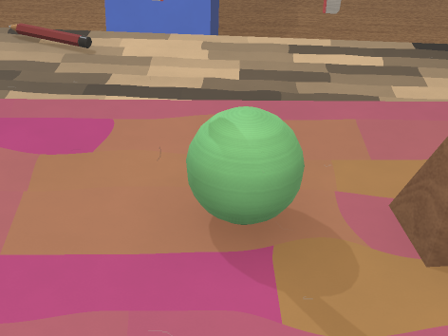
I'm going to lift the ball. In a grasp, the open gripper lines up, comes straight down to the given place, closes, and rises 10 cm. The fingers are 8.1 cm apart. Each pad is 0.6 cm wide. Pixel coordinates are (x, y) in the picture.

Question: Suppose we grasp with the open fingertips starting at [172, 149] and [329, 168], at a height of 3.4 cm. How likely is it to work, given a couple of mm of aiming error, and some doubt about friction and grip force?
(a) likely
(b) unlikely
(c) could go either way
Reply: a
